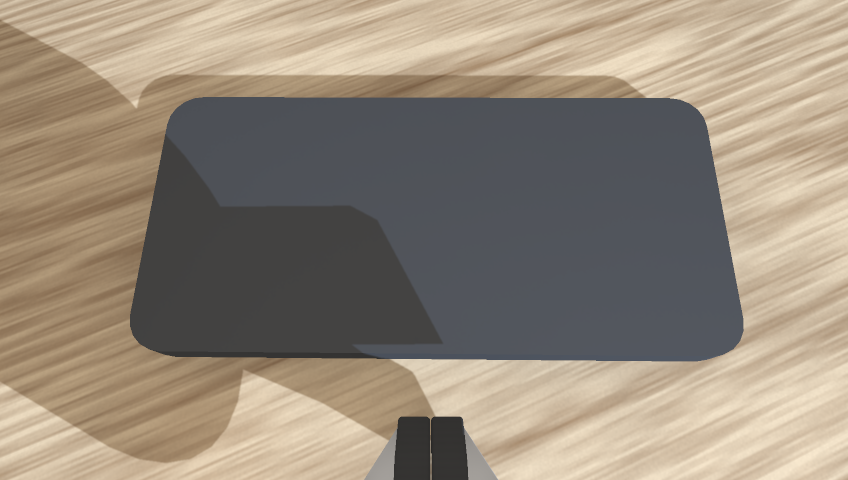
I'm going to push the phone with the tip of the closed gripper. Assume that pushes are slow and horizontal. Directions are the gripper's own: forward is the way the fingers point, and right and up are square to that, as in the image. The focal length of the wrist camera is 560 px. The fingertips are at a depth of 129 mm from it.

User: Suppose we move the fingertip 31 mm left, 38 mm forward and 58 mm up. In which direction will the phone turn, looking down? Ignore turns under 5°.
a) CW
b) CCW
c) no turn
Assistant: a
